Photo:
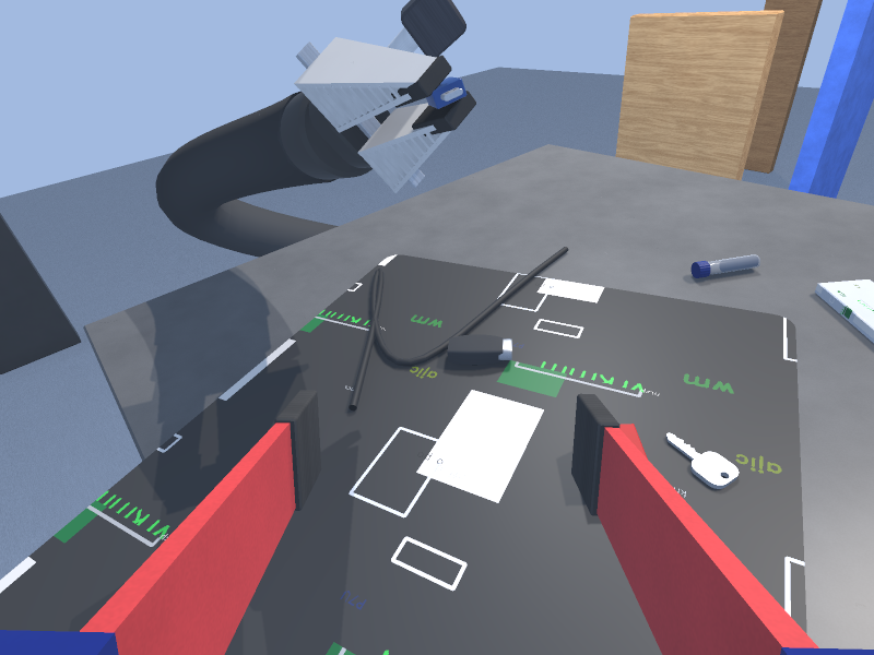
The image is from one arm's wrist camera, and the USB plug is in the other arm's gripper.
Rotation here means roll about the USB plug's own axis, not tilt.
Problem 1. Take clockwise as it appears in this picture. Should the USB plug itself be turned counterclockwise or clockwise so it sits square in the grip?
counterclockwise
